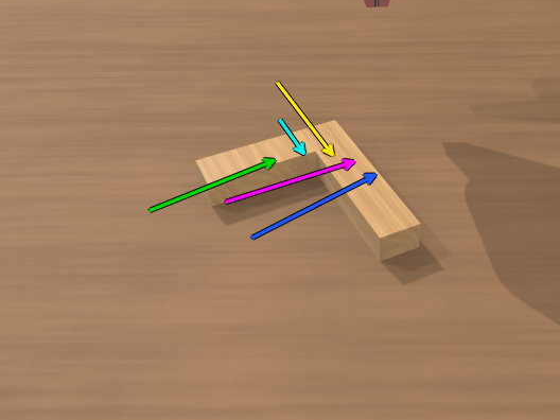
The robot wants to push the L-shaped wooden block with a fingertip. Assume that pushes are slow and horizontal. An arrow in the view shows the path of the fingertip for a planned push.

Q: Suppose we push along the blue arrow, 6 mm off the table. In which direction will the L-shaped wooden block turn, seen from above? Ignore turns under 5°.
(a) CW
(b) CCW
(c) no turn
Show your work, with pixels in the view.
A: The push goes from (252, 237) to (374, 175).
In the view, it goes mostly right.
The center of mass is at (316, 177).
The push's line passes below the center of mass.
Pushing right, below the center of mass, turns it counterclockwise.
Answer: b
